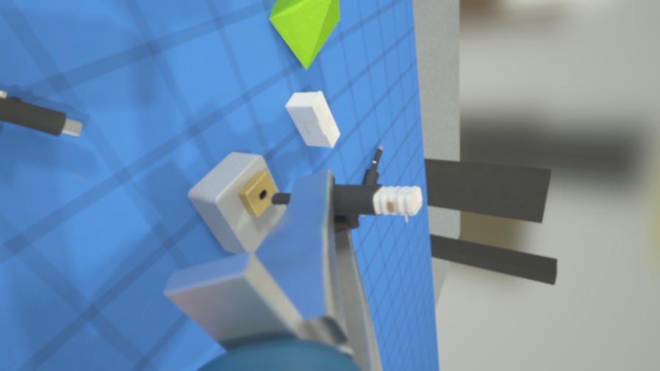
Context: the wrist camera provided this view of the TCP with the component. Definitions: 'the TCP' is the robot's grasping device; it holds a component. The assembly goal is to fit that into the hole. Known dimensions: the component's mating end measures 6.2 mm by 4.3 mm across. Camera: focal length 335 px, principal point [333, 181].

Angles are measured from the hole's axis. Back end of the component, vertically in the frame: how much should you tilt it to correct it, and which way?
7°, down
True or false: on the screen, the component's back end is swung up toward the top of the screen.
True
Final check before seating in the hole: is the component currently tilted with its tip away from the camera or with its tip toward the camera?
It is tilted with its tip 3° away from the camera.
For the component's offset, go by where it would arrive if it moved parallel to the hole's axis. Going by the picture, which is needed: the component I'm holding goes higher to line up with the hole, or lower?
higher
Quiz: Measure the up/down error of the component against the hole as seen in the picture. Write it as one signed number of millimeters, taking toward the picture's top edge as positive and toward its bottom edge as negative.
-1.4 mm
